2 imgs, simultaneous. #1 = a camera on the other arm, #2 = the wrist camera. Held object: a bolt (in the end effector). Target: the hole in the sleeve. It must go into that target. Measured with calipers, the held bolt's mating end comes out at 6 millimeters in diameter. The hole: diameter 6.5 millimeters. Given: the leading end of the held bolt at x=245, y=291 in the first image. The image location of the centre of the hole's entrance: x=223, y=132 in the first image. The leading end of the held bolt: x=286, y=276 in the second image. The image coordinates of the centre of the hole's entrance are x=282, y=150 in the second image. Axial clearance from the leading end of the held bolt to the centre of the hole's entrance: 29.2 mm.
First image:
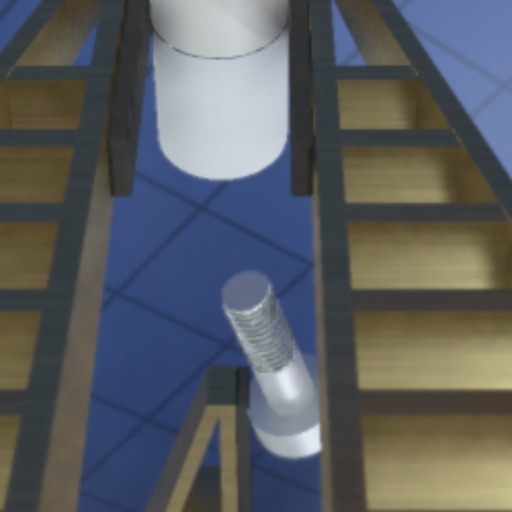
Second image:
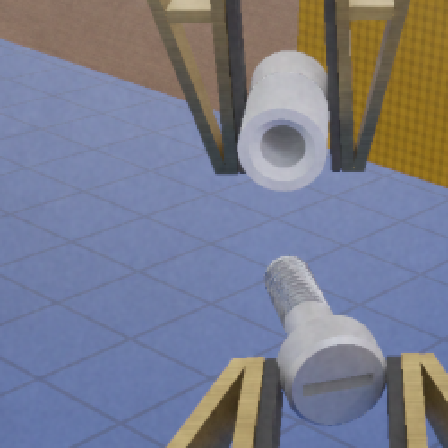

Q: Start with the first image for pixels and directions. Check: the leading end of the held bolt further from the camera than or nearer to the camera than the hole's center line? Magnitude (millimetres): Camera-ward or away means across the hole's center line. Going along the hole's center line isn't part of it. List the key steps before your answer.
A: The first image: tip at x=245, y=291, hole at x=223, y=132
The second image: tip at x=286, y=276, hole at x=282, y=150
Let g be the gap along the axis, d the offset away from the first image's camera, and s the offset to the right in the first image
s ≈ 1.9 mm
In the first image it looks 17.8 mm out along the axis: 0.71 g - 0.7 d + 0.01 s = 17.8
In the second image it looks 15.1 mm out along the axis: 0.39 g + 0.91 d - 0.13 s = 15.1
Solving: g = 29.3 mm, d = 4.3 mm
Answer: further, 4.3 mm

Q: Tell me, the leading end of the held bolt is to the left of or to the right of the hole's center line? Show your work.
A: Tip at x=245, y=291, hole at x=223, y=132
Gap along the axis ≈ 29.2 mm
Pushed straight in, it lands at x=242, y=101
Its miss has a component of 19.7 px to the right
Scale that way ≈ 10.1 px/mm
Offset = 19.7 / 10.1 = 2.0 mm
Answer: right

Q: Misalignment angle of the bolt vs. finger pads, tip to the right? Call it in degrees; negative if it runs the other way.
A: -15
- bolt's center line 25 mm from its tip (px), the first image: x=301, y=417
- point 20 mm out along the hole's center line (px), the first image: x=226, y=267
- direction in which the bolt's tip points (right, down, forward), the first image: [-0.27, -0.77, -0.58]
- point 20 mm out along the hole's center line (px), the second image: x=274, y=212
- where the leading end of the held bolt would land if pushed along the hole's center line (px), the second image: x=296, y=178

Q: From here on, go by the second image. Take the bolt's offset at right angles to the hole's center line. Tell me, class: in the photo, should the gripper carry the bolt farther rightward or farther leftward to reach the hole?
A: It should carry it farther leftward.

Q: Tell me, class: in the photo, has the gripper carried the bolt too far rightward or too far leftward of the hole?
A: It has carried it too far rightward.
